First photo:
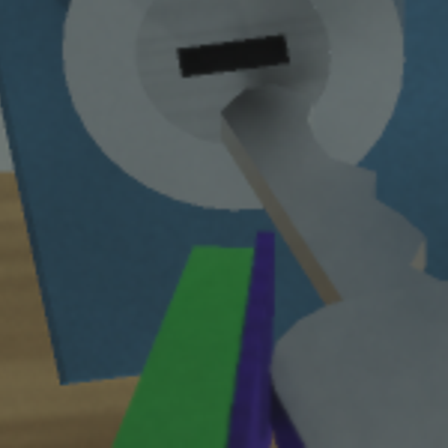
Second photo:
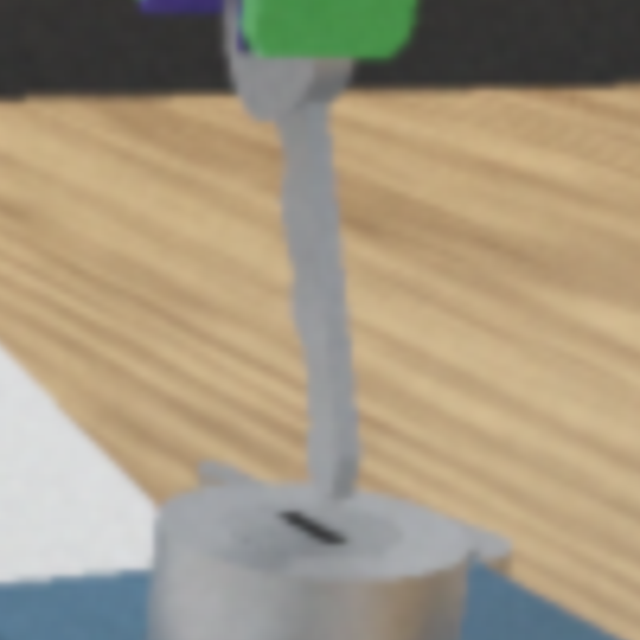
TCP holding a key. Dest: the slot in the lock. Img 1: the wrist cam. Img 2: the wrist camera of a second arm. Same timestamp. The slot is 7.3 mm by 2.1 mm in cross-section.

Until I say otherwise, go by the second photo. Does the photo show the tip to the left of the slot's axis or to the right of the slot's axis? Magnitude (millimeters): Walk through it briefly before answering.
Tip at [335, 501], slot at [312, 528]
Gap along the axis ≈ 1.4 mm
Pushed straight in, it lands at [333, 519]
Its miss has a component of 20.3 px to the right
Scale that way ≈ 13.97 px/mm
Offset = 20.3 / 13.97 = 1.5 mm
Final answer: 1.5 mm right
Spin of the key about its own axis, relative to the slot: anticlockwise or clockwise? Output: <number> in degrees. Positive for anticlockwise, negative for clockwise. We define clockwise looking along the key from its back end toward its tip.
-10
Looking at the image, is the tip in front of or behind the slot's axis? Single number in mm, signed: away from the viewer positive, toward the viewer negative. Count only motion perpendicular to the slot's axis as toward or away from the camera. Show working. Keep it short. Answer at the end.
The second photo: tip at [335, 501], slot at [312, 528]
The first photo: tip at [259, 99], slot at [233, 55]
Let g be the gap along the axis, d the offset away from the second photo's camera, and s the offset to the right in the second photo
s ≈ 1.5 mm
In the second photo it looks 2.2 mm out along the axis: 0.95 g + 0.3 d = 2.2
In the first photo it looks 2.3 mm across the axis (right is positive): 0.97 d - 0.23 s = 2.3
Solving: g = 1.5 mm, d = 2.7 mm
Final answer: +2.7
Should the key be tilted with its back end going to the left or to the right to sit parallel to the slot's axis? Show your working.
Tip at [335, 501]
30 mm back along its center line: [296, 92]
If it were straight, that would be at [380, 89]
The difference has a component of 83.9 px to the left
At about 14.29 px/mm, that's 83.9 / 14.29 = 5.9 mm
Its back end leans asin(5.9 / 30) = 11° that way, so its tip points to the right
Final answer: right
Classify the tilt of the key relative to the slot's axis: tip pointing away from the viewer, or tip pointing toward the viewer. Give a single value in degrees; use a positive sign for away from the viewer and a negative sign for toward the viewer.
-18
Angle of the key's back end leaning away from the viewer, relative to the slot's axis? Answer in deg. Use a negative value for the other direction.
+18
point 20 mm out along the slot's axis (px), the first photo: [201, 215]
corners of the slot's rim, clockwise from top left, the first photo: [176, 48], [285, 33], [290, 63], [181, 77]
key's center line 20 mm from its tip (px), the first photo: [358, 238]
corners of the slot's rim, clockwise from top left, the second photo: [273, 514], [298, 512], [351, 542], [325, 545]
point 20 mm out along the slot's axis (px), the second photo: [340, 257]
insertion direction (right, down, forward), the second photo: [-0.03, 0.94, 0.35]
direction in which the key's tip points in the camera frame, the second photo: [0.10, 1.00, 0.01]
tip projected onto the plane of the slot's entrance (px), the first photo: [261, 89]
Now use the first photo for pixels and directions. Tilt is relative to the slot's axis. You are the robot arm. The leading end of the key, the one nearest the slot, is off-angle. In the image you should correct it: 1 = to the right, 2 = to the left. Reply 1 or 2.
1
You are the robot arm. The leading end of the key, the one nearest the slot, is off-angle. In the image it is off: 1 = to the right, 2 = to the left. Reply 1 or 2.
2
